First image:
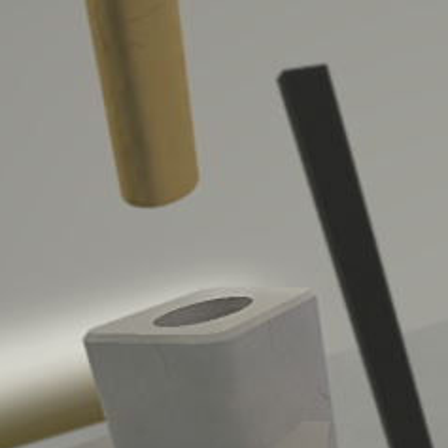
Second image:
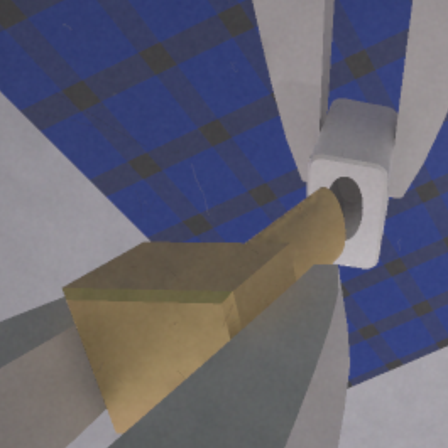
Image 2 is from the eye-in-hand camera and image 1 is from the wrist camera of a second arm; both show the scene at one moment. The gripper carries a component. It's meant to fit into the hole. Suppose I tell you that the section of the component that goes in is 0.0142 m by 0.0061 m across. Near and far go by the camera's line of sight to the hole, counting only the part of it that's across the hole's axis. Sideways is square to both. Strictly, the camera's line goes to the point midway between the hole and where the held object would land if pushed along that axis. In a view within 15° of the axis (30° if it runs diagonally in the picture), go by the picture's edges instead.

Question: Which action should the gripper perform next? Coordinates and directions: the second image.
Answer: Swing the component's back end 13° to the right and 10° away from the viewer, pivoting on its tip. Roll it 15° clockwise, as seen from its back end. Shift the component 2 mm to the right and 5 mm away from the viewer. Then guide it straight in.
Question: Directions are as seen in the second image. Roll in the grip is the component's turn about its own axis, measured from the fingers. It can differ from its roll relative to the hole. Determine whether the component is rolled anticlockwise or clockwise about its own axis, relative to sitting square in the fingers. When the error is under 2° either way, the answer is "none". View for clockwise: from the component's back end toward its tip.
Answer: none
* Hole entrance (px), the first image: (206,310)
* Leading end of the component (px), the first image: (161,183)
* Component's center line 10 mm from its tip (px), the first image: (144,67)
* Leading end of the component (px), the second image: (329,223)
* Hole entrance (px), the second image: (343,209)
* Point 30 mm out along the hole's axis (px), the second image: (319,300)
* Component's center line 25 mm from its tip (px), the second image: (271,275)
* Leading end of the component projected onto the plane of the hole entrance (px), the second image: (339,188)
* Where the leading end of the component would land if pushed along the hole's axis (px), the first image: (192,320)
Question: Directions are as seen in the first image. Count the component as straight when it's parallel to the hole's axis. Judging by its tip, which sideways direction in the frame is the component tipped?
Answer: Left
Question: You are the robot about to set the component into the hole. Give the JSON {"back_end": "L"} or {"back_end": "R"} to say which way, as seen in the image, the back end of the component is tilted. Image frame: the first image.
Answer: {"back_end": "R"}
